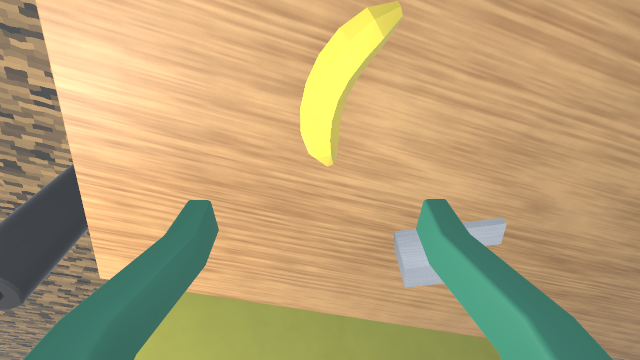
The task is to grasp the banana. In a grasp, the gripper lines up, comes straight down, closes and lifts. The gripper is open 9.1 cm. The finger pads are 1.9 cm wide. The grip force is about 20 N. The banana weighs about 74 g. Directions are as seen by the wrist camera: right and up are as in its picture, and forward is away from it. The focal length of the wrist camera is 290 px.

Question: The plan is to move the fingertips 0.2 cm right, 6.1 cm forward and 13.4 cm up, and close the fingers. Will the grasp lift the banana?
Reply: No.
